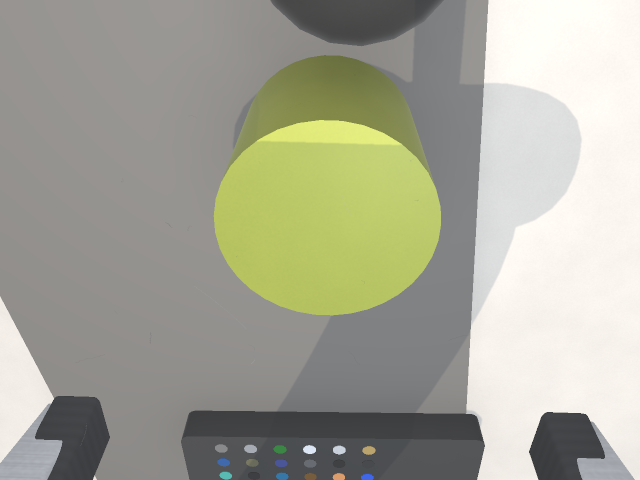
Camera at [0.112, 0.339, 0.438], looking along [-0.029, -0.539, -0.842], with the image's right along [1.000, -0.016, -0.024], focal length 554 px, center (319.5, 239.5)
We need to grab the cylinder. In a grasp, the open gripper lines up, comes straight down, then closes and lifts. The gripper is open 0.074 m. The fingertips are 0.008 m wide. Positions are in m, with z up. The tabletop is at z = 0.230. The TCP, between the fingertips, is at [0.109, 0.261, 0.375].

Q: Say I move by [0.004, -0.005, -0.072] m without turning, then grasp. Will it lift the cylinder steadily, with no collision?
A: No

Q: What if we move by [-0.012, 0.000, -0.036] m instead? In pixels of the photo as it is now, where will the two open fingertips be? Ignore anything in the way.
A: [108, 289] and [432, 299]

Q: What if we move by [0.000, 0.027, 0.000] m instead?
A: [65, 296] and [569, 312]

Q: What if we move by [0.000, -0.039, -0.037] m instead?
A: [187, 403] and [463, 412]

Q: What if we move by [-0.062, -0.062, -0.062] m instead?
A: [29, 389] and [252, 396]
